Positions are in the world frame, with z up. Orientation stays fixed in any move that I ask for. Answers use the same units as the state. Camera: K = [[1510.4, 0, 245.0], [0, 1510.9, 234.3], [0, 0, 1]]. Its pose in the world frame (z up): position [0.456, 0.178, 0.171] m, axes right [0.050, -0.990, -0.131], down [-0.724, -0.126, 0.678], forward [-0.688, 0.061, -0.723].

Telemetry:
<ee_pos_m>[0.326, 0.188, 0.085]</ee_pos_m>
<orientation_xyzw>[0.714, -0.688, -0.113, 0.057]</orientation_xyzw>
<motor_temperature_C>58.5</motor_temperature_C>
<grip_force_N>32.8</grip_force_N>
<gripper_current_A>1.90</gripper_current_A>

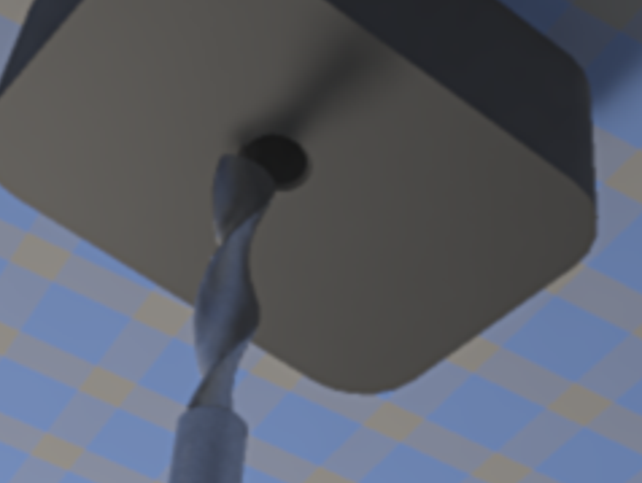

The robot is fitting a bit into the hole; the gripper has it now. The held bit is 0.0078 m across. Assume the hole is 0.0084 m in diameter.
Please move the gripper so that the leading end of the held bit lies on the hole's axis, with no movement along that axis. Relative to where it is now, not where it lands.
[0.000, -0.003, 0.000]

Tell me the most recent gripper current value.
1.90 A

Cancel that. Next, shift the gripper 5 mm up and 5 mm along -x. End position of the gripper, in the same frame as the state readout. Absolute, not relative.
[0.321, 0.188, 0.090]
